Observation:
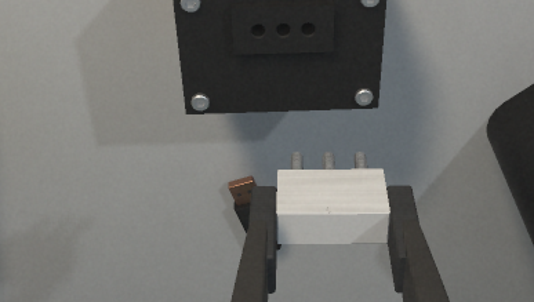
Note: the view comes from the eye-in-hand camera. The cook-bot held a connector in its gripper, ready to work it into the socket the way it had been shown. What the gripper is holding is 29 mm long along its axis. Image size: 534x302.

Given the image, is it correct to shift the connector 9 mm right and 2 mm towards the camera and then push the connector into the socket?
Not yet. That move goes the wrong way. Tilt the connector's rear end 3 degrees right and 4 degrees away from the camera, pivoting on its tip. Move the connector 9 mm left and 2 mm towards the camera. Then slide it straight in.
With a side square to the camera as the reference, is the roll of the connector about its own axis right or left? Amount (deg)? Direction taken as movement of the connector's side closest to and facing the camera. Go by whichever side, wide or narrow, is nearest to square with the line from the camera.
Right, 4 degrees
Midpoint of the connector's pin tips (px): (328, 157)
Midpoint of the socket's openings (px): (283, 30)
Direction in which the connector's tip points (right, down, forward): [0.00, -0.58, 0.81]
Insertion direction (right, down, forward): [-0.05, -0.64, 0.77]
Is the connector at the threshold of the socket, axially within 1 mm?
No
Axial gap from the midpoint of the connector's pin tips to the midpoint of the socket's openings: 66 mm
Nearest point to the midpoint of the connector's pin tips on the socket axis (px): (294, 155)
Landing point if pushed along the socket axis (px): (310, 32)
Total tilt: 5 degrees
